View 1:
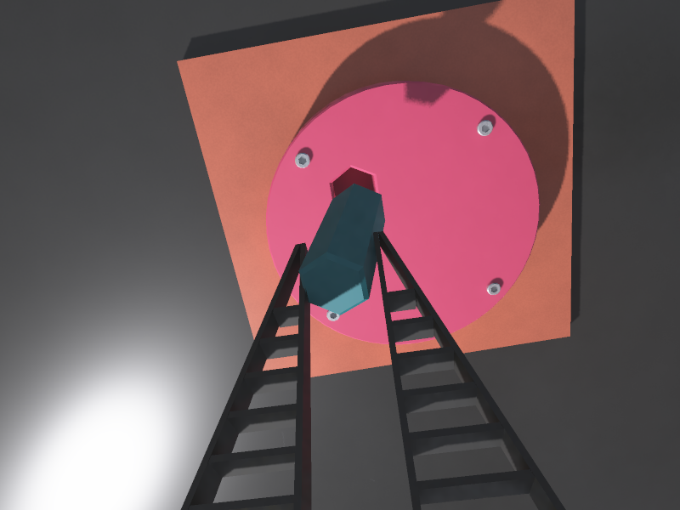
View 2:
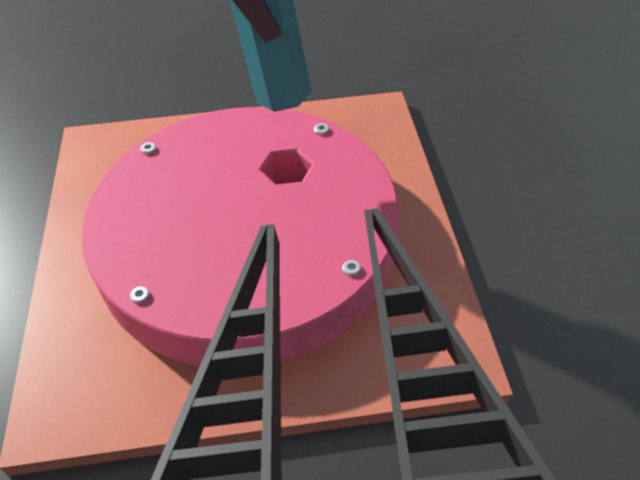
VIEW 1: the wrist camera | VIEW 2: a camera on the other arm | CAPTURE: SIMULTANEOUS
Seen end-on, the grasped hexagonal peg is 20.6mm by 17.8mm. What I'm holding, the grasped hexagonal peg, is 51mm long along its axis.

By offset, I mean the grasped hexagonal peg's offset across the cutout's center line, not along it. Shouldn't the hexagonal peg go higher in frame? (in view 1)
No
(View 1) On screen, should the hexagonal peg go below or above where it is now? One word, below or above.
below
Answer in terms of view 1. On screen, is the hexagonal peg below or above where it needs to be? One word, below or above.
above
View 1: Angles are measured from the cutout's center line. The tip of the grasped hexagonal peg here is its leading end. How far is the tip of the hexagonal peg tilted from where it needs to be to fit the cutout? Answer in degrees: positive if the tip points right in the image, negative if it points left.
+11°
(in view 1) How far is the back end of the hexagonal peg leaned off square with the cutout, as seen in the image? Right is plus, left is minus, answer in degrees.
-11°
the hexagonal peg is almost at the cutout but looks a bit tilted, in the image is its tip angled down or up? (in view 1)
its tip is angled up.
